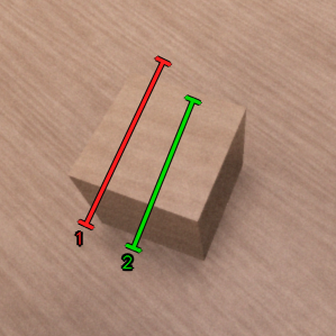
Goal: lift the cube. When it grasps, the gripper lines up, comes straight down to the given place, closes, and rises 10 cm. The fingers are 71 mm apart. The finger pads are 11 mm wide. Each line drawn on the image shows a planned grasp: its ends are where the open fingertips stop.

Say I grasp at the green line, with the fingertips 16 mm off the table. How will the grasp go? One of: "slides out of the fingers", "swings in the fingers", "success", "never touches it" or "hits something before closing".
success
